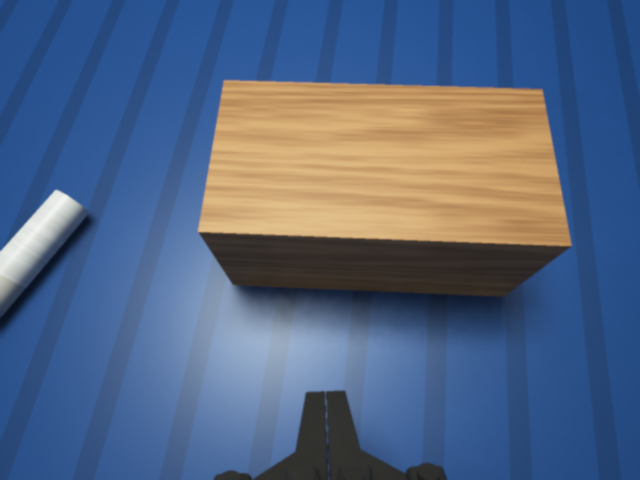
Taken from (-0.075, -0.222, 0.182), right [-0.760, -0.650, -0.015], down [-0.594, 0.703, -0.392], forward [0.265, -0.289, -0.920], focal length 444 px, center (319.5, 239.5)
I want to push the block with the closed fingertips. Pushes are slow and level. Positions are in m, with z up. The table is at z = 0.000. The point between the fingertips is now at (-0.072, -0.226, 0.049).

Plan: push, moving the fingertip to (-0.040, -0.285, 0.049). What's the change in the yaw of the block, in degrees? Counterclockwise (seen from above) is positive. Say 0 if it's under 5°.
0
